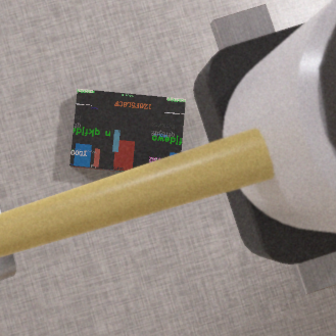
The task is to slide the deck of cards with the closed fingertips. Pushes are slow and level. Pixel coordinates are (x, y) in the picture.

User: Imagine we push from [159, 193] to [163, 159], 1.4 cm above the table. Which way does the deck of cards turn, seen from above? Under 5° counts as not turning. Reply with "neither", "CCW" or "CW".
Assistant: CCW

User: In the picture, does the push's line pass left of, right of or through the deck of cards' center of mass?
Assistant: Right of it

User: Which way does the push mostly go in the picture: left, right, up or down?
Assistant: up
